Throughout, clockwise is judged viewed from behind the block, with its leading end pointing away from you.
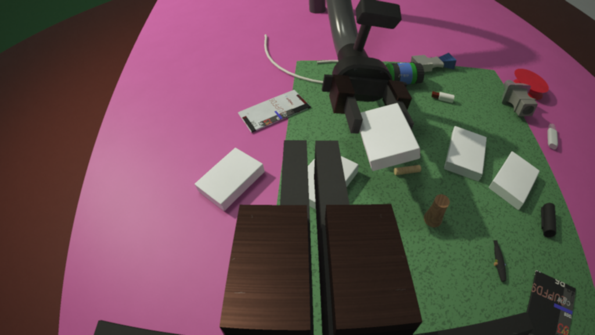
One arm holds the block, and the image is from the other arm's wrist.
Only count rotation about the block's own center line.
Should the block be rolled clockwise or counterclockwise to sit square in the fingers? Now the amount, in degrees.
counterclockwise, 23 degrees

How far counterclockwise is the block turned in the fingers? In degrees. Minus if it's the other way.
-23
